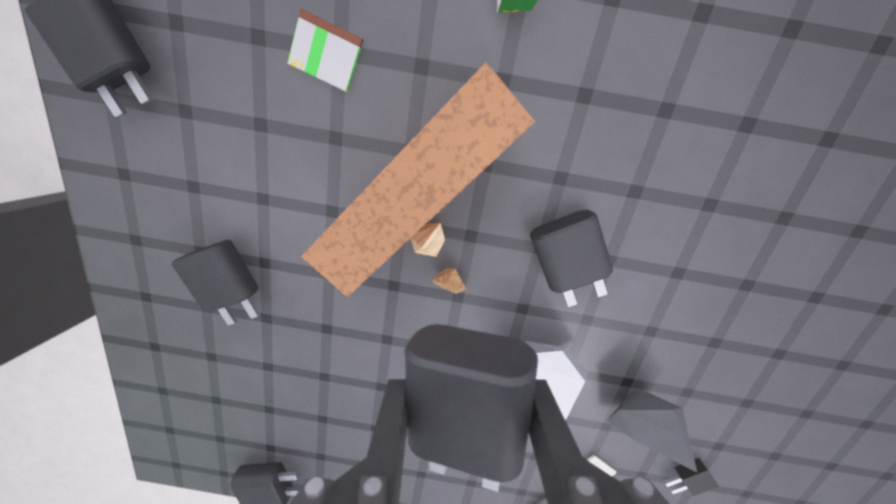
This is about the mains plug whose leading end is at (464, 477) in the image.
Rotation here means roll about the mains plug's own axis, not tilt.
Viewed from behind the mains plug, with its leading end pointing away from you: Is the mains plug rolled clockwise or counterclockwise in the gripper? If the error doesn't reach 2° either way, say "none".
clockwise

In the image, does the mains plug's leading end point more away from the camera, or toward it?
away

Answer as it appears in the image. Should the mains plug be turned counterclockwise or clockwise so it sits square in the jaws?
counterclockwise

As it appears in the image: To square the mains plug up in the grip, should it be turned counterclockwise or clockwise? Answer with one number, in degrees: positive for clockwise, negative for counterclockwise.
-18
